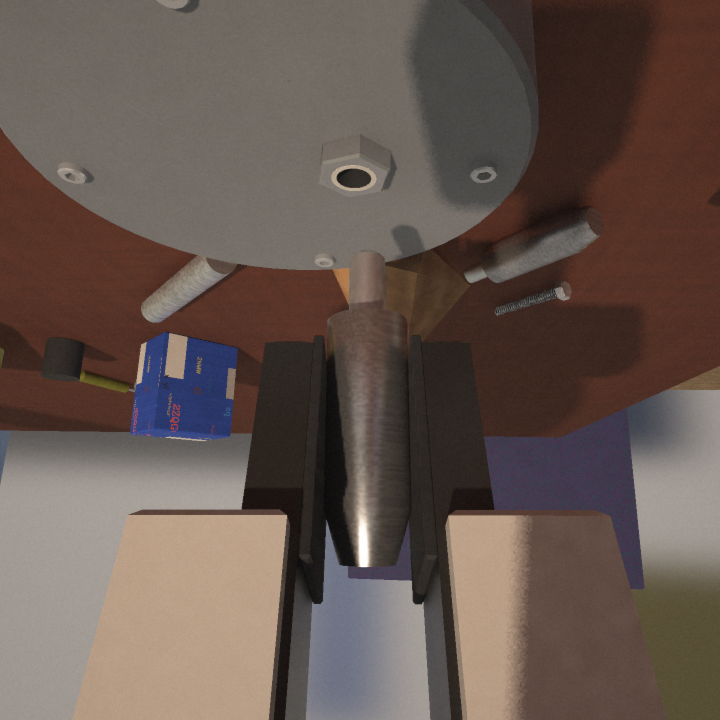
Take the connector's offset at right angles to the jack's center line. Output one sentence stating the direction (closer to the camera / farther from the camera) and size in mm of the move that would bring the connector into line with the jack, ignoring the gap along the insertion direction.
Move it 1.9 mm farther from the camera.
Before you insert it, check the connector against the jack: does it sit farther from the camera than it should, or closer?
Closer
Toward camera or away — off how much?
1.9 mm toward the camera.
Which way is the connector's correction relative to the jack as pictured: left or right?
Left
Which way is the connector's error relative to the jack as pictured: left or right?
Right
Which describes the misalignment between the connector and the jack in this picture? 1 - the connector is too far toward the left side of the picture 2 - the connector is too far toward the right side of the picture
2
